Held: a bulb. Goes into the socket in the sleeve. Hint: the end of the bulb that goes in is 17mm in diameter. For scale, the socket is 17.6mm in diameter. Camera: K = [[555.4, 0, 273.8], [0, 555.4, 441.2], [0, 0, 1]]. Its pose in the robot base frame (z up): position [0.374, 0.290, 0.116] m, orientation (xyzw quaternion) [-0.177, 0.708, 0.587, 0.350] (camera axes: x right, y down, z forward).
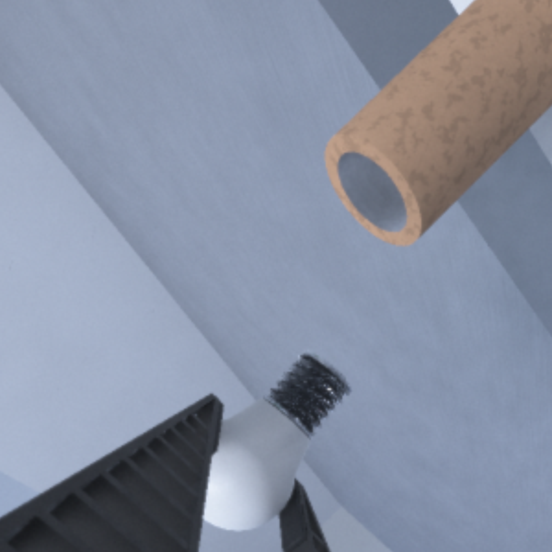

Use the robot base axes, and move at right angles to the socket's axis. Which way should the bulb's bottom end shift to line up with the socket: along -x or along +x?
+x

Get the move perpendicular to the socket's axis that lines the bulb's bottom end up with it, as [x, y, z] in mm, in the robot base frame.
[4.4, -43.2, 0.0]

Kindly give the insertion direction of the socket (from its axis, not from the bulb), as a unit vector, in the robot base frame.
[0.00, 0.00, -1.00]

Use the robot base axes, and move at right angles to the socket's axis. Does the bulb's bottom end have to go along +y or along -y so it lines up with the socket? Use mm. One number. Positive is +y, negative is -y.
-43.2

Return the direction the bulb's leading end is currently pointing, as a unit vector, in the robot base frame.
[0.06, -0.04, -1.00]

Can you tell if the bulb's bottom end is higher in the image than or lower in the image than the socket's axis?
Lower

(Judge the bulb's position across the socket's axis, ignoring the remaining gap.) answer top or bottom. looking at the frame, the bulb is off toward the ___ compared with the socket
bottom

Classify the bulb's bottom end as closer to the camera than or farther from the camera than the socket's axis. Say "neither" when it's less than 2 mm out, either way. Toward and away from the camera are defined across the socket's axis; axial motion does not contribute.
Farther

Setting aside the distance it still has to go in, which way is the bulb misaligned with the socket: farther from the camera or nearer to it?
Farther

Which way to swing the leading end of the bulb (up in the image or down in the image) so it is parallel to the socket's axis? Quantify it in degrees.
4° down

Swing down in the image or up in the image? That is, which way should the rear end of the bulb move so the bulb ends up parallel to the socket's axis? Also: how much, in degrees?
4° up

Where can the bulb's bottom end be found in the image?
(328, 369)

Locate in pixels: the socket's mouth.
(371, 193)

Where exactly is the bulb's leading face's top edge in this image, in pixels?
(306, 349)

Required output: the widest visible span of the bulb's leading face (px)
60

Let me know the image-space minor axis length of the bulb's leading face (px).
12

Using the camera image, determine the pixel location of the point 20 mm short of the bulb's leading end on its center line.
(277, 428)

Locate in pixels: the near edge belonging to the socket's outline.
(386, 172)

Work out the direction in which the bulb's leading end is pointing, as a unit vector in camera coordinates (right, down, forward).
[0.65, -0.76, 0.04]

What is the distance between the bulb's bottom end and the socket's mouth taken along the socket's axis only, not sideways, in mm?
20.4

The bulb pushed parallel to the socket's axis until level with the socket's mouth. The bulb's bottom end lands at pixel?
(383, 315)
